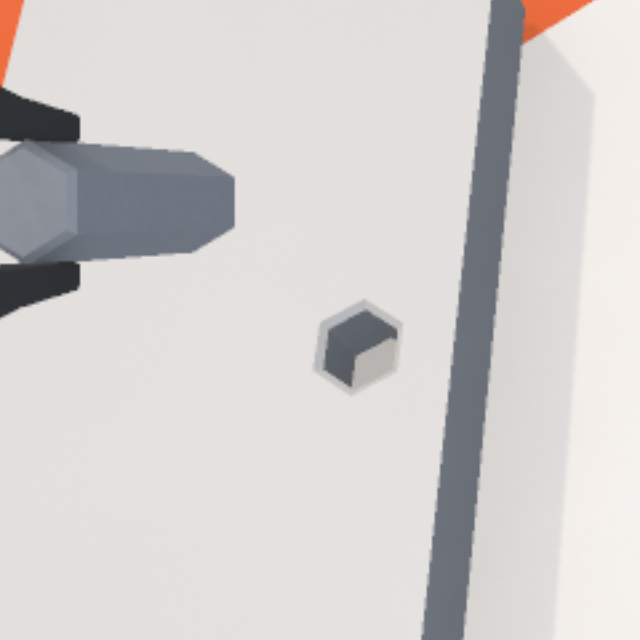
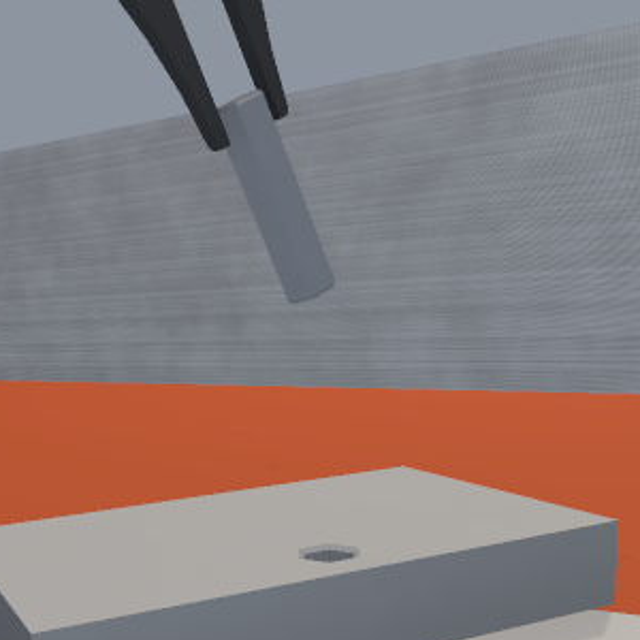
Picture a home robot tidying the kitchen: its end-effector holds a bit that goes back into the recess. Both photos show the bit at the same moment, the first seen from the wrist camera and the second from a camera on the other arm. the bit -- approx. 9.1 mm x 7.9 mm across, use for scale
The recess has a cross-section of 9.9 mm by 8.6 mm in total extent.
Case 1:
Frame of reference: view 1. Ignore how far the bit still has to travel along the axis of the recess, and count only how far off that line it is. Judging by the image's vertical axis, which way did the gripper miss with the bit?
Down
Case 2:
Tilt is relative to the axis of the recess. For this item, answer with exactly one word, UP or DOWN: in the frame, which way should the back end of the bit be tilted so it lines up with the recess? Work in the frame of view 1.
UP
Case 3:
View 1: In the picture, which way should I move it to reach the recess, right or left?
right
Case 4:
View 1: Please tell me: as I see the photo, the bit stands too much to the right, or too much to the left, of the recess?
Too much to the left
